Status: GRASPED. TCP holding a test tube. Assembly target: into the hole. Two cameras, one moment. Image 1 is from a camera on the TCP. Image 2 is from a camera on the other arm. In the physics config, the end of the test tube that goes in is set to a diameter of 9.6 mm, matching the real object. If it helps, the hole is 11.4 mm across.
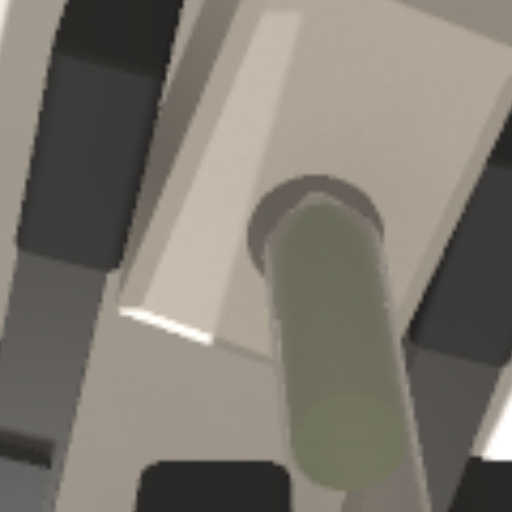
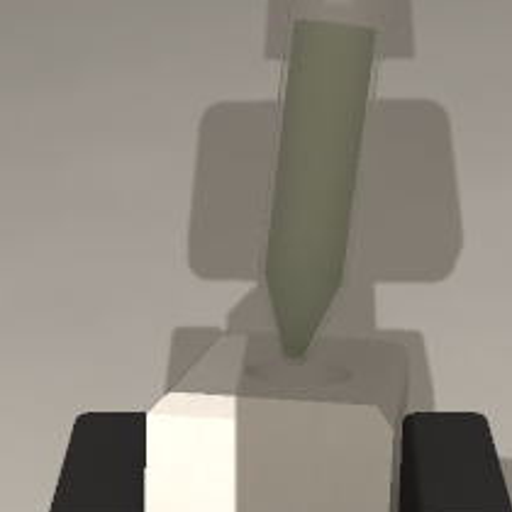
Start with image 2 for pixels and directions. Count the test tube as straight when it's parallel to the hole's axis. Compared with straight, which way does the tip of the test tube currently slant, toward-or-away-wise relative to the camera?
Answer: Away from the camera
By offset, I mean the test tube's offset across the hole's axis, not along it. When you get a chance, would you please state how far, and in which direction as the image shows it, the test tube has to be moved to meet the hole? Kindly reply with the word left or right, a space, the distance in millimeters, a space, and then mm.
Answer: right 1 mm
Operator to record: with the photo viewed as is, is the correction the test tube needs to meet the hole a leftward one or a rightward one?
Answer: Rightward
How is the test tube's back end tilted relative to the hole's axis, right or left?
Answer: Right
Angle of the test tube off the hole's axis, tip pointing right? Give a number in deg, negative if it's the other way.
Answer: -5.0
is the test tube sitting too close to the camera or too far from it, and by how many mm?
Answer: too far from the camera, 3 mm
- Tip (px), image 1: [316, 204]
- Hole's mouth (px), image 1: [316, 238]
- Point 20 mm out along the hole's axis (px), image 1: [315, 348]
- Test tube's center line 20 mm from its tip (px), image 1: [334, 332]
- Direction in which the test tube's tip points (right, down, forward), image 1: [-0.10, -0.56, 0.82]
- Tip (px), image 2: [292, 362]
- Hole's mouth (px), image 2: [299, 372]
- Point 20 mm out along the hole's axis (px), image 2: [306, 178]
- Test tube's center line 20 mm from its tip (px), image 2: [316, 175]
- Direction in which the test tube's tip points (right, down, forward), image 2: [-0.12, 0.94, 0.31]
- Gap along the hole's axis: 0.000 m
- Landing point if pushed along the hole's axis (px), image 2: [292, 365]
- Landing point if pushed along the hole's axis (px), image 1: [316, 202]
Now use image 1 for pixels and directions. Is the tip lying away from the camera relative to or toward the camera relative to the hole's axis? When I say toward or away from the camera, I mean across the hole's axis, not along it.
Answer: Toward
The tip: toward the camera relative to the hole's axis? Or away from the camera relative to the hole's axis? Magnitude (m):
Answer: 0.003 m toward
